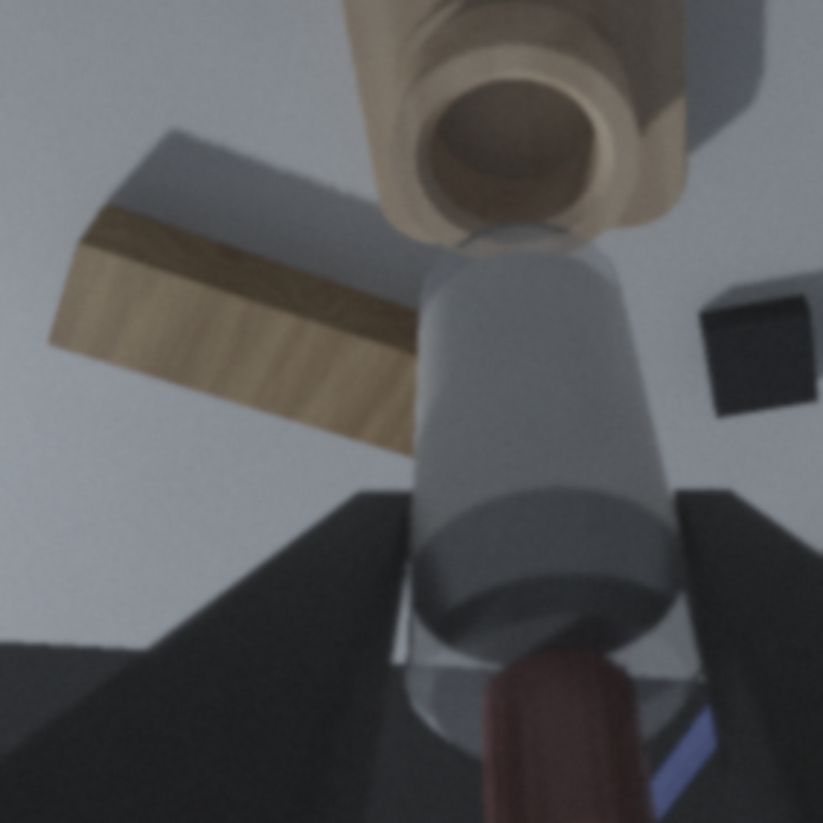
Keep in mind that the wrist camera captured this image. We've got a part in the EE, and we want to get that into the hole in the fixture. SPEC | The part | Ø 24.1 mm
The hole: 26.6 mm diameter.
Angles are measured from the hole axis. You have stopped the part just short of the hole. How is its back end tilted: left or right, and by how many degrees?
Right, 3°
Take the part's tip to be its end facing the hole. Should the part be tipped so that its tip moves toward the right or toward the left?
Its tip should move toward the right.
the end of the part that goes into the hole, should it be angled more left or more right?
right
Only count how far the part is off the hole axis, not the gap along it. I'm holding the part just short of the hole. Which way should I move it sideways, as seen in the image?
Left.
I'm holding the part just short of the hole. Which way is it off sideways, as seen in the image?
Right.
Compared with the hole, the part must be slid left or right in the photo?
Left
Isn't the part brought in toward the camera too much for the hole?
Yes
